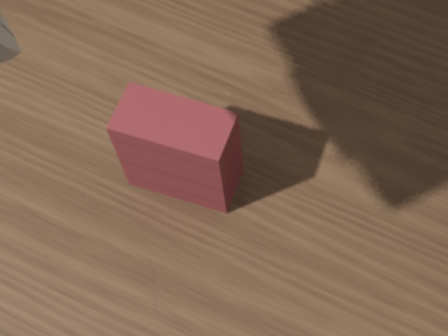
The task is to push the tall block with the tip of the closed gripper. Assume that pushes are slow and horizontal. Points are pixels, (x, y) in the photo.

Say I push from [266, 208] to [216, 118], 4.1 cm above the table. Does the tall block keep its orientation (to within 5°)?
No.

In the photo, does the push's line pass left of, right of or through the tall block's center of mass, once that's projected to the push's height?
Right of it

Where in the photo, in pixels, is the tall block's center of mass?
[180, 150]

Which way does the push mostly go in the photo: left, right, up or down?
up
